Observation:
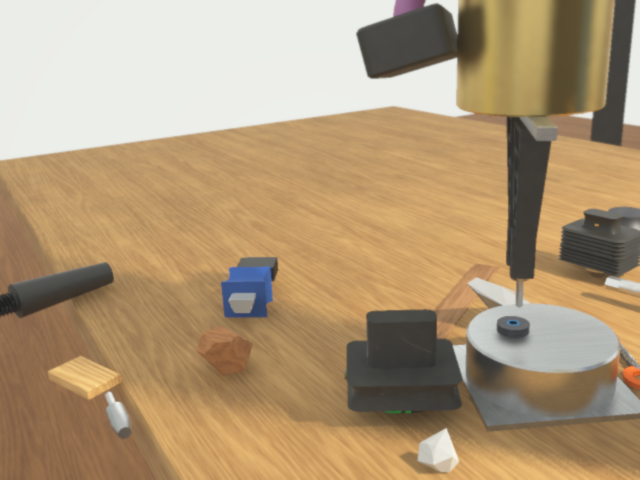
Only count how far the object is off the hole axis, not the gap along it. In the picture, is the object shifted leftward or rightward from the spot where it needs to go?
It's shifted rightward.
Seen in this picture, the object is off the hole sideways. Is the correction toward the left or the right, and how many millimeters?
Toward the left, 2.6 mm
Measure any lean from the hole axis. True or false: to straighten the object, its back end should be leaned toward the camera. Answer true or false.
false
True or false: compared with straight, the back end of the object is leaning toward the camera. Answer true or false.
true
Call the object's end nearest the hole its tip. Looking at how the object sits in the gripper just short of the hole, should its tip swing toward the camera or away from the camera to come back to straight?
Its tip should swing 7° toward the camera.
